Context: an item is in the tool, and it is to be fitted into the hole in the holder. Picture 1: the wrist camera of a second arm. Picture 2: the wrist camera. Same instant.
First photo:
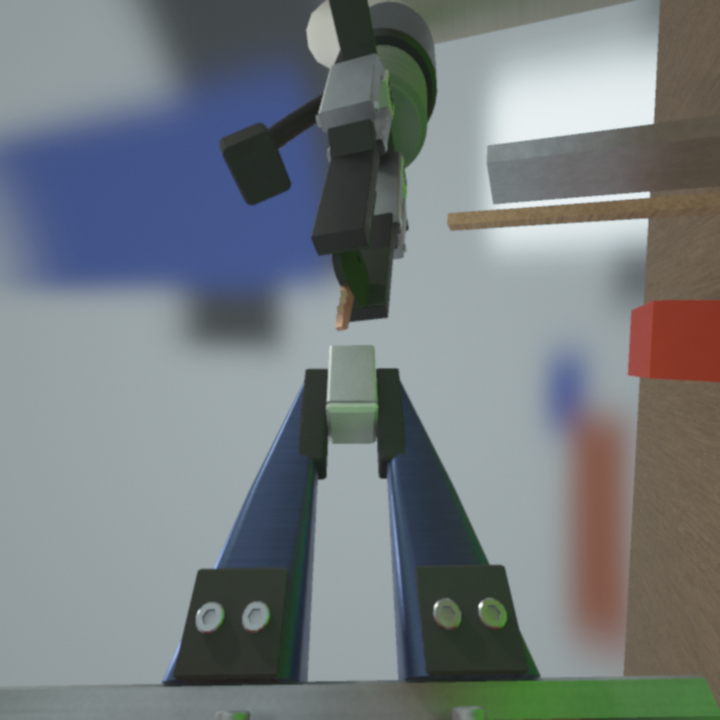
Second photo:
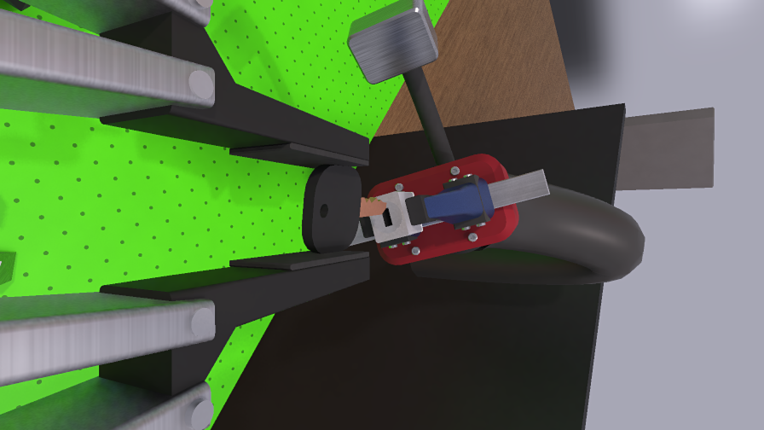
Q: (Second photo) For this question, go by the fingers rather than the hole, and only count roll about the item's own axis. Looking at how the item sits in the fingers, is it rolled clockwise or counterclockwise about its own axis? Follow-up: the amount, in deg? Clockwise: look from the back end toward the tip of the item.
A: clockwise, 8°
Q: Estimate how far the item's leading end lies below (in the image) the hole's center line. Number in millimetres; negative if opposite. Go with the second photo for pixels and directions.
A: -4.8
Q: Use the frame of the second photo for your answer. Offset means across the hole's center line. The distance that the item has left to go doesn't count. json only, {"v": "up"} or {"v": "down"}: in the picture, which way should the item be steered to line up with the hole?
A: {"v": "down"}
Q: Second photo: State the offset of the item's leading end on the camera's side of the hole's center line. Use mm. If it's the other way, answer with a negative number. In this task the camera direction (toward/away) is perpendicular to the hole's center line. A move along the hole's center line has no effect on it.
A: 3.3
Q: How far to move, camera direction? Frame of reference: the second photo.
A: 3.3 mm away from the camera.
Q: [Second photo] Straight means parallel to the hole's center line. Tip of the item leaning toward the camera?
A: Yes
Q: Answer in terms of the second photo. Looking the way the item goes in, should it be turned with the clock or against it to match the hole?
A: Against it
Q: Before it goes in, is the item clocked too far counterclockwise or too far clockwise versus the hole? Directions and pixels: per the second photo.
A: clockwise
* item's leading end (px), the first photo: (339, 328)
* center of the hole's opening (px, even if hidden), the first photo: (352, 364)
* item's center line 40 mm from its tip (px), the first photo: (354, 259)
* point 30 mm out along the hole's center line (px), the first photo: (352, 304)
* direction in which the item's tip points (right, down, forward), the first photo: [-0.11, 0.73, -0.67]
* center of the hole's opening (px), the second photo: (386, 217)
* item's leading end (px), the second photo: (383, 204)
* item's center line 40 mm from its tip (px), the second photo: (319, 210)
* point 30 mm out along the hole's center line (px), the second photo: (357, 220)
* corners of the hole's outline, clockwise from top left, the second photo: (381, 209), (388, 207), (392, 225), (385, 227)
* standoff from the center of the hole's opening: 12.5 mm
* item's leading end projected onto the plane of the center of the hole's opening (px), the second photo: (394, 204)
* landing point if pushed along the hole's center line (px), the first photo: (338, 356)
